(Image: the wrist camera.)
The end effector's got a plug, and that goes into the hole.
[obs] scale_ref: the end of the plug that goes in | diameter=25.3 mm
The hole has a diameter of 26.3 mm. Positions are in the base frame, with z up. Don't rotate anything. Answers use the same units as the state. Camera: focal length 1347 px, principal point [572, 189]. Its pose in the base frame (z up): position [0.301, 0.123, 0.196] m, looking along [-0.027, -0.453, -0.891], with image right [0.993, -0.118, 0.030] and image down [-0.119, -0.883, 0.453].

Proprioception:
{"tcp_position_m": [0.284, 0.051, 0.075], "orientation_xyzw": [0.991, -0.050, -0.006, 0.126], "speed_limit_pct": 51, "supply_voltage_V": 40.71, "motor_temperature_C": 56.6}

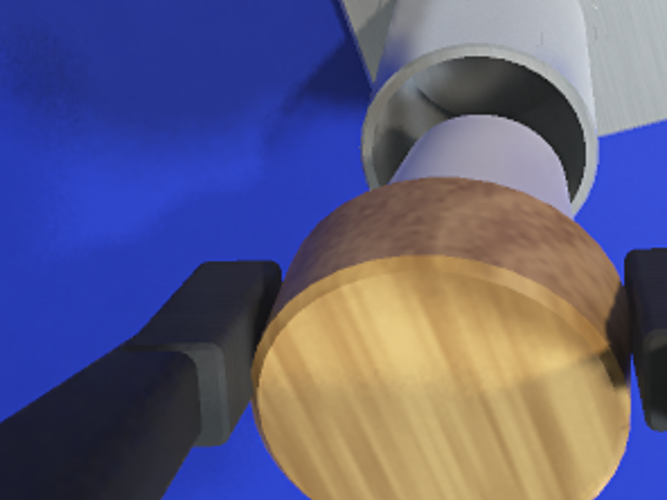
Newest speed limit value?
51%
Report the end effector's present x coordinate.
0.284
